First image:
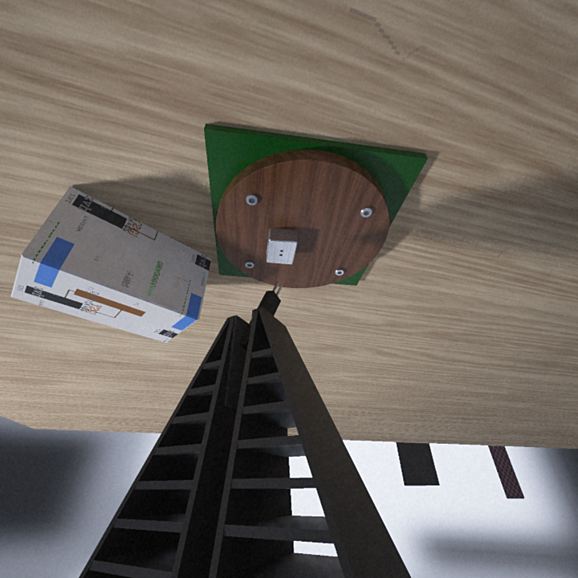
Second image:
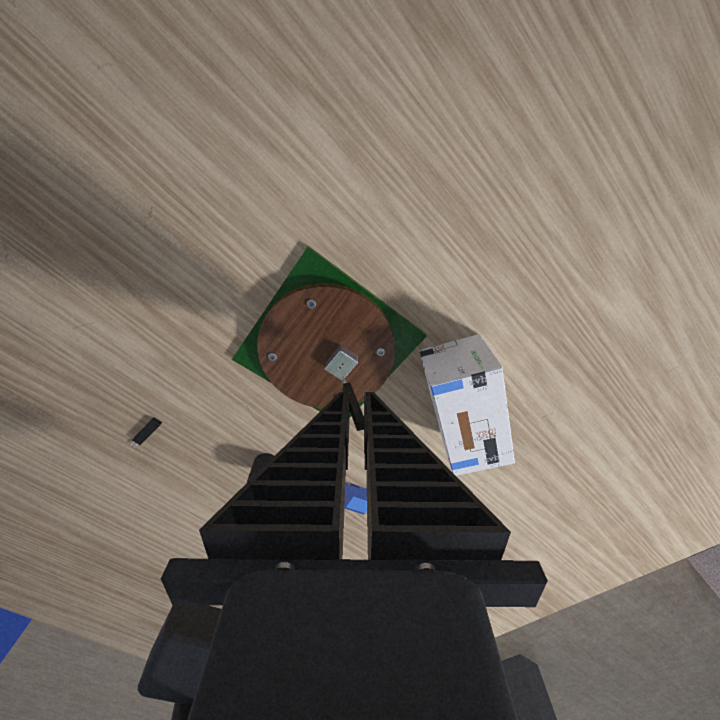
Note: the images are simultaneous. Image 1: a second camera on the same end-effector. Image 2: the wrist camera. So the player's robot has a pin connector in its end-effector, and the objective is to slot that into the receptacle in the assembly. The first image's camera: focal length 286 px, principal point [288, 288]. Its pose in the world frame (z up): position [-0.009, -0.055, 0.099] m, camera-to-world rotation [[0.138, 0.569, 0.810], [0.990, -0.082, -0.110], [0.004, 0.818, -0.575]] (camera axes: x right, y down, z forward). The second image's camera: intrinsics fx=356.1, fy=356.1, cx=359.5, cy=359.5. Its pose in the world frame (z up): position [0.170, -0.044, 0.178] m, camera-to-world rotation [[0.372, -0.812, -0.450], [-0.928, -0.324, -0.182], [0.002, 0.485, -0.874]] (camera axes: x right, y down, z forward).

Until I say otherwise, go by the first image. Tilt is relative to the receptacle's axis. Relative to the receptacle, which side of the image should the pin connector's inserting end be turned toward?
Left

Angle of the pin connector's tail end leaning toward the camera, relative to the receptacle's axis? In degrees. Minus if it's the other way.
1

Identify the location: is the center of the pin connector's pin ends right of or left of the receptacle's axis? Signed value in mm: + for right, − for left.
-0.4

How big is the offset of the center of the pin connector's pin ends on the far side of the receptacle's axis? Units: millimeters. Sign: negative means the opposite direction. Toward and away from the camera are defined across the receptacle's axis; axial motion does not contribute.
2.1

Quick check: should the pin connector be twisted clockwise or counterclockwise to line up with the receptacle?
clockwise
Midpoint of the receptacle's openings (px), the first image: [281, 253]
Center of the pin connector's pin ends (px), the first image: [279, 284]
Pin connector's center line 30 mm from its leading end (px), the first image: [247, 348]
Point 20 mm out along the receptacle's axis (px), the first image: [280, 292]
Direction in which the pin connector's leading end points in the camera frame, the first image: [0.35, -0.75, 0.56]
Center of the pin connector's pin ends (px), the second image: [342, 378]
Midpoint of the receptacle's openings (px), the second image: [341, 366]
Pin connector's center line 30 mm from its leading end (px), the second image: [361, 426]
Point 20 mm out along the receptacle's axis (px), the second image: [339, 387]
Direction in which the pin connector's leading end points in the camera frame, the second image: [-0.30, -0.63, 0.72]
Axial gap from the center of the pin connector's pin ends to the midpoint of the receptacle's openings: 14.6 mm
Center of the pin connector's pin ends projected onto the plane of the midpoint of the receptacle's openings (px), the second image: [344, 363]
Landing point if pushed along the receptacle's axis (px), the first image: [280, 256]
